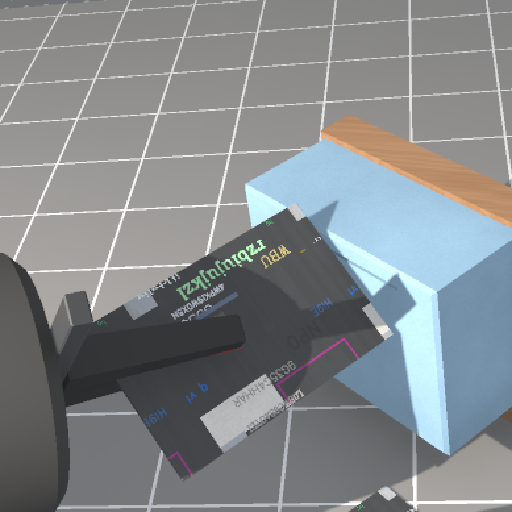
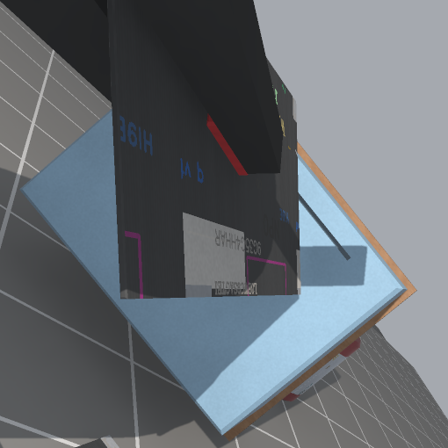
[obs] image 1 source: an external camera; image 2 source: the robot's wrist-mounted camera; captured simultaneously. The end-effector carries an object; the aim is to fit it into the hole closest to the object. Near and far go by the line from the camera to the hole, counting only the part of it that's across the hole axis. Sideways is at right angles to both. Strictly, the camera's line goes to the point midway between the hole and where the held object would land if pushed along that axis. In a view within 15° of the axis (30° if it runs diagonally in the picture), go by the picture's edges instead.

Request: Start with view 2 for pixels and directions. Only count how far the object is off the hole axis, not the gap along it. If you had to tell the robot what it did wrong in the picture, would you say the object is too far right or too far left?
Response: I'd say it's too far right.
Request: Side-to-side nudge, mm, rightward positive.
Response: -3 mm
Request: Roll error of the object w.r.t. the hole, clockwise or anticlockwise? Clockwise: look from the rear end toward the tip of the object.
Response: Clockwise
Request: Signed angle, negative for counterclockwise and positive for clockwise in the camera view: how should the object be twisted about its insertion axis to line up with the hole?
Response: -38°
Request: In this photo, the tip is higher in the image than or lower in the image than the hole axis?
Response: Lower
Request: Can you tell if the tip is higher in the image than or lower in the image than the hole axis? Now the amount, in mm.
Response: Lower, 4 mm
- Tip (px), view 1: [343, 267]
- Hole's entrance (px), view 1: [339, 255]
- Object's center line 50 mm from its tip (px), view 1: [226, 343]
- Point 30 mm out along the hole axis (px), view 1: [271, 298]
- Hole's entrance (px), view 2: [289, 185]
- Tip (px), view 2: [297, 199]
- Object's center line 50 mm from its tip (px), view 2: [230, 150]
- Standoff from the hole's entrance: 3 mm
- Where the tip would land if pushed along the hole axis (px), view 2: [299, 201]
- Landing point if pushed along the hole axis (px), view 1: [350, 263]
